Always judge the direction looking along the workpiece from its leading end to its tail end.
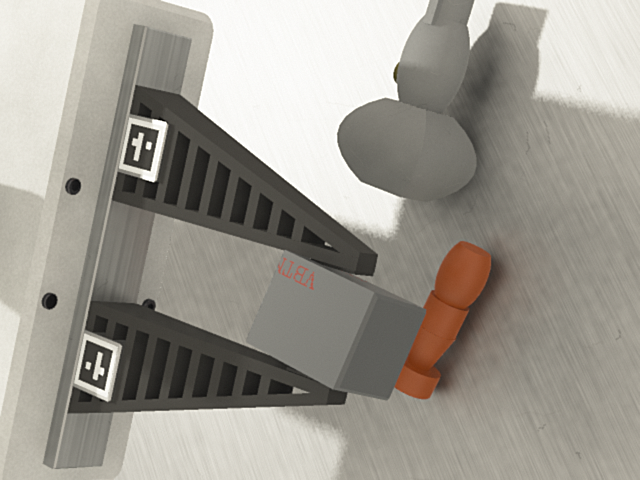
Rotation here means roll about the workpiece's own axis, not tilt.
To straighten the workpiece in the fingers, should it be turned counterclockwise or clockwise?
counterclockwise
